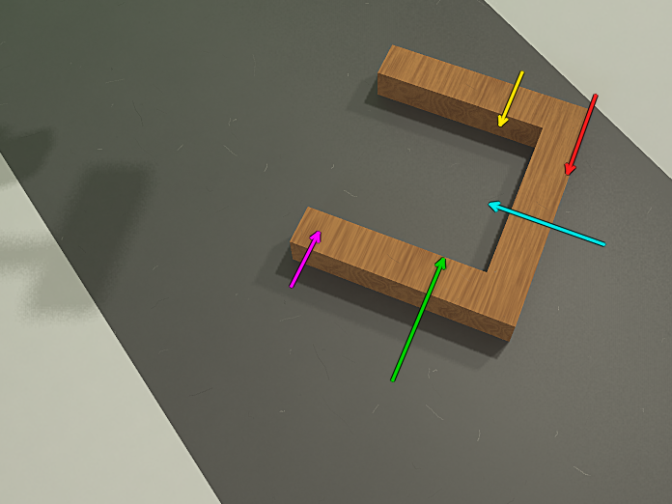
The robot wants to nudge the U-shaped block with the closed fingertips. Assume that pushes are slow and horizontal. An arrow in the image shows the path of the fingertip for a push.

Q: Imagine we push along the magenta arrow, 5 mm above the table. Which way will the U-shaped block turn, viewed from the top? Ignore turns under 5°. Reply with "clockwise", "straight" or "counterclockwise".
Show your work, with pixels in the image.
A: The push goes from (291, 286) to (318, 232).
In the image, it goes mostly up.
The center of mass is at (470, 191). Projected to the push's height, it's at (469, 196).
The push's line passes left of the center of mass.
Pushing up, left of the center of mass, turns it clockwise.
Answer: clockwise
